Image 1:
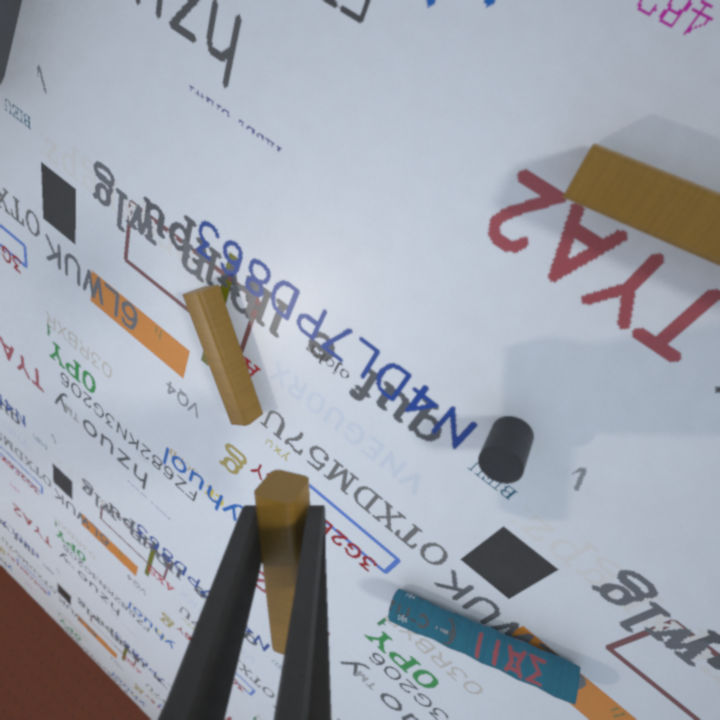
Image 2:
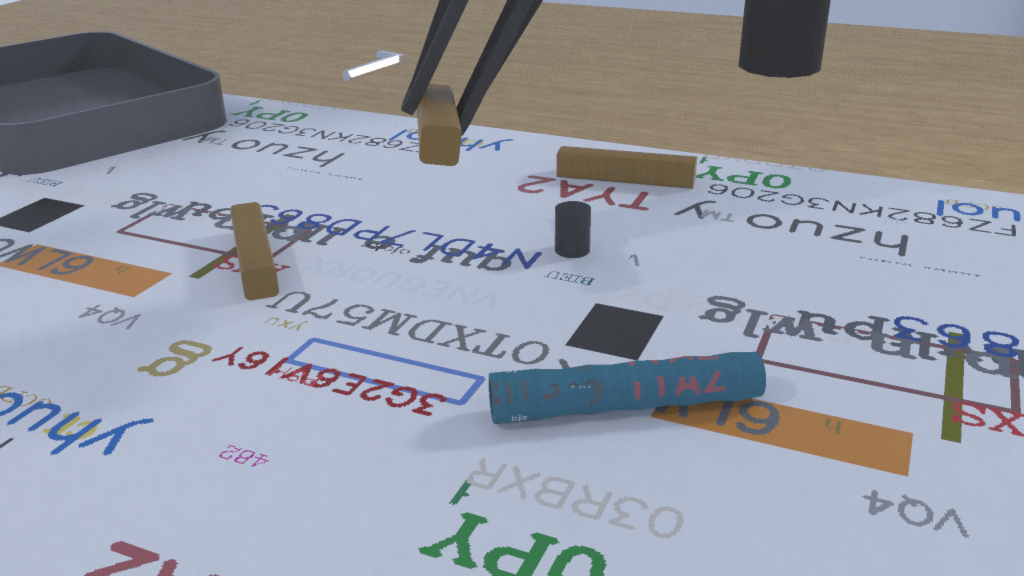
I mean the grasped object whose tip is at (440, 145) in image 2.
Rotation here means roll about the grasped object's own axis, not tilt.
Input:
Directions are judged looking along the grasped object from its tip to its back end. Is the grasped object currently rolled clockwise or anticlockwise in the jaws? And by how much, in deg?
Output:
20° anticlockwise
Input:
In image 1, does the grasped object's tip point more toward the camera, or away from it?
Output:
away
